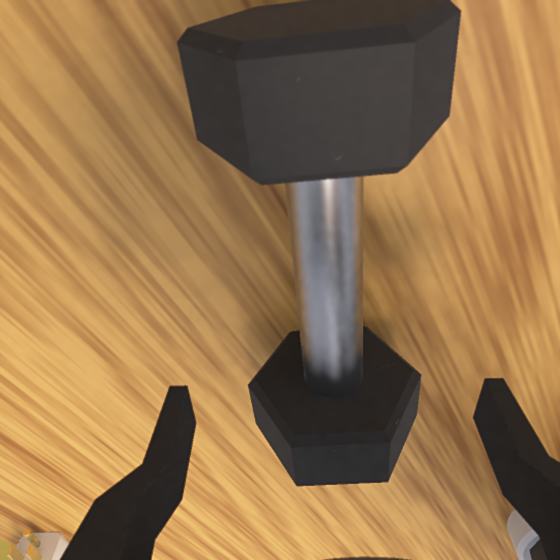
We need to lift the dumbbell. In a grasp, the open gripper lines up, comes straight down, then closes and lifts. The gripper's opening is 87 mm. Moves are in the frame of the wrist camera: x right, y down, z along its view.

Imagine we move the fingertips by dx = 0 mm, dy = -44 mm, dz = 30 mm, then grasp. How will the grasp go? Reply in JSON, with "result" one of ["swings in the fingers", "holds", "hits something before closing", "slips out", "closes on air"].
{"result": "holds"}

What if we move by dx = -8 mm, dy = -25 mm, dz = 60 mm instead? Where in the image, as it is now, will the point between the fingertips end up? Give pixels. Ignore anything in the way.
[299, 307]

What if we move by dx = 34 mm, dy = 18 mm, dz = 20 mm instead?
[425, 438]
